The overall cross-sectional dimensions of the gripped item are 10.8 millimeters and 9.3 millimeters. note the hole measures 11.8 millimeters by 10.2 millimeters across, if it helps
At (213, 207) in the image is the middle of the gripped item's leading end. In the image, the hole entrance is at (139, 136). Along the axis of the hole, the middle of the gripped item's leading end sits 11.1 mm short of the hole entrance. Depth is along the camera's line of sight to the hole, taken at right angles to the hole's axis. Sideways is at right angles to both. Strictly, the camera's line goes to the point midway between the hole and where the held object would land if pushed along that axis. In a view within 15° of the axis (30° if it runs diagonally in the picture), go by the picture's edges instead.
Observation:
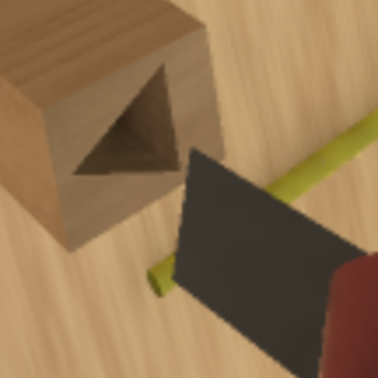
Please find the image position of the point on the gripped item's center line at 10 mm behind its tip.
(278, 250)

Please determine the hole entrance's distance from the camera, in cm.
12.6 cm

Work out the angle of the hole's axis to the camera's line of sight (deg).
42

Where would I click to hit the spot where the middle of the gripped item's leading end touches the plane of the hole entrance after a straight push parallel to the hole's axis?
(145, 151)

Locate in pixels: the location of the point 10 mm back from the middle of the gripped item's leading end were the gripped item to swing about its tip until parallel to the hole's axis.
(284, 266)

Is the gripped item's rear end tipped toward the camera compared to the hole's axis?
yes

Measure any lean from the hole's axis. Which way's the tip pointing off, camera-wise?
Away from the camera.

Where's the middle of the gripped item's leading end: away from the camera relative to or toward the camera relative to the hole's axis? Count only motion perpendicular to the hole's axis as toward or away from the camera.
away

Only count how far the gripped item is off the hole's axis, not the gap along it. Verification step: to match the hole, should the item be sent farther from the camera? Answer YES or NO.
NO

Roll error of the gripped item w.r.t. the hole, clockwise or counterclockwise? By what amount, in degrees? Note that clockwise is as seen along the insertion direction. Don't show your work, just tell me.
36° counterclockwise

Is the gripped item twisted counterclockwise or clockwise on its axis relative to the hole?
counterclockwise

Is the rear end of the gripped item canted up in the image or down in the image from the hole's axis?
up

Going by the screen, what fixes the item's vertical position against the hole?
Bring it higher
